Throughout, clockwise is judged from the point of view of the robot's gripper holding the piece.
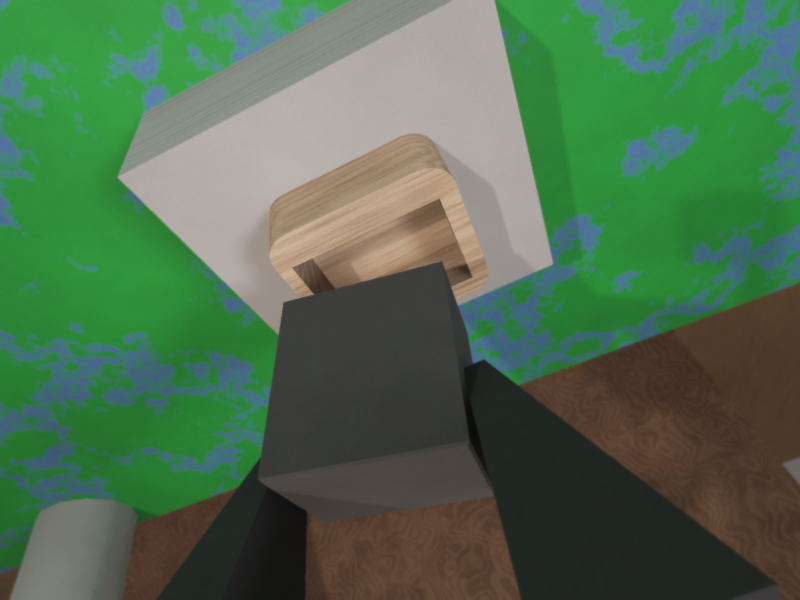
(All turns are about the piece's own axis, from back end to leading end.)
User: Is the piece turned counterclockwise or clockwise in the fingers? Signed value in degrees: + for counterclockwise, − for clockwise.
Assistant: -4.2
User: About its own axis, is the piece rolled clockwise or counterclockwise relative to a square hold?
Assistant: clockwise
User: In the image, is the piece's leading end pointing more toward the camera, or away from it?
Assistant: away
